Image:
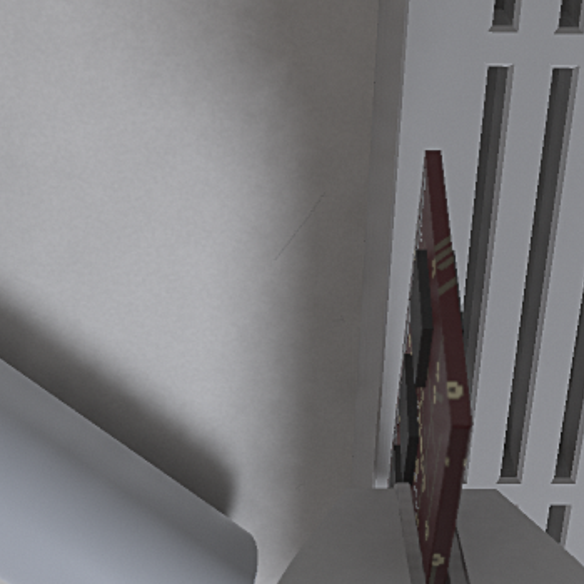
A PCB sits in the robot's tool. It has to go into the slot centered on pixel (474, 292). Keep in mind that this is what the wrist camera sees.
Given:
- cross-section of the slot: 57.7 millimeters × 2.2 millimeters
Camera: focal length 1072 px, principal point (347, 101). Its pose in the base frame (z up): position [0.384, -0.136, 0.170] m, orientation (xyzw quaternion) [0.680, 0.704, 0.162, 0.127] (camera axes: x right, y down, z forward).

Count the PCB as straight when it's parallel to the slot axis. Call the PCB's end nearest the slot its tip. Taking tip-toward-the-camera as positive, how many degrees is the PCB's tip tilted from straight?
9 degrees
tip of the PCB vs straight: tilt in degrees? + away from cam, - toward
-9°
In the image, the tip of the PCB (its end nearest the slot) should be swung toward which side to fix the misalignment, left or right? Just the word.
left
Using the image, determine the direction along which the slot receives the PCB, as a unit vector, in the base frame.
[0.00, 0.00, -1.00]
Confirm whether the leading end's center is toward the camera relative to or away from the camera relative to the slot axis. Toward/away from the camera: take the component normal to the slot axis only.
away
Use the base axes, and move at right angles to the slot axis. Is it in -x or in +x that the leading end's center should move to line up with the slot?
-x
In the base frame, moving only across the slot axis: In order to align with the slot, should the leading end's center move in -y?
no
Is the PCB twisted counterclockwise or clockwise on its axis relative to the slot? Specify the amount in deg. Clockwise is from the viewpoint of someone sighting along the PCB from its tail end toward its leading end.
0 degrees
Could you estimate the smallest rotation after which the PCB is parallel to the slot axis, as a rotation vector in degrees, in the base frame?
[-2, -10, 0]
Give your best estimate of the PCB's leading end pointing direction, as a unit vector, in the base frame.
[-0.18, 0.04, -0.98]
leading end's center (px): (409, 351)
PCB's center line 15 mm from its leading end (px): (415, 461)
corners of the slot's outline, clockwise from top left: (488, 70), (508, 70), (463, 478), (446, 478)
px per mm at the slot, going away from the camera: 7.0
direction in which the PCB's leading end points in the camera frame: [0.00, -0.56, 0.83]
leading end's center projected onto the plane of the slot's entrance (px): (403, 313)
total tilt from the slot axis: 11 degrees
